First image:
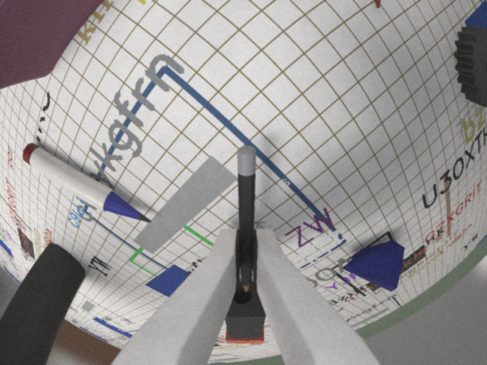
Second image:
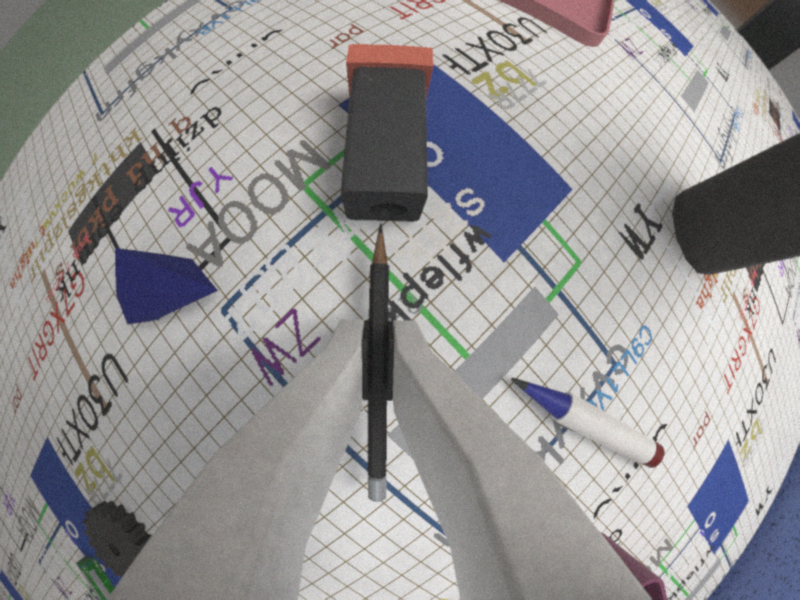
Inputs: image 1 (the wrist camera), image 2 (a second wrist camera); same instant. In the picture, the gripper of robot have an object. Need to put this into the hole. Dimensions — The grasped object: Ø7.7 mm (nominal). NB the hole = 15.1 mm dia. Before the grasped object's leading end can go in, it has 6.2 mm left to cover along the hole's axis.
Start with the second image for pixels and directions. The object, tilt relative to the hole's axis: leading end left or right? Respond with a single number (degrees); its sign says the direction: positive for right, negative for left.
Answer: 0
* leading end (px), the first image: (246, 292)
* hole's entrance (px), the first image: (242, 295)
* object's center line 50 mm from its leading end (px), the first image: (246, 252)
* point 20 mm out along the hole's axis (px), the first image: (241, 283)
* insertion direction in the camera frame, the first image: [0.01, 0.86, 0.51]
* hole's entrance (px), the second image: (389, 210)
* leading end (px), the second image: (380, 223)
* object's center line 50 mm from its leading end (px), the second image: (377, 349)
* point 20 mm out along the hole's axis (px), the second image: (387, 257)
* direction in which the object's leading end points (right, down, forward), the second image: [0.01, -0.99, 0.10]
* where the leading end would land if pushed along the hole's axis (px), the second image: (381, 209)
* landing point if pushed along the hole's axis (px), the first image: (246, 296)
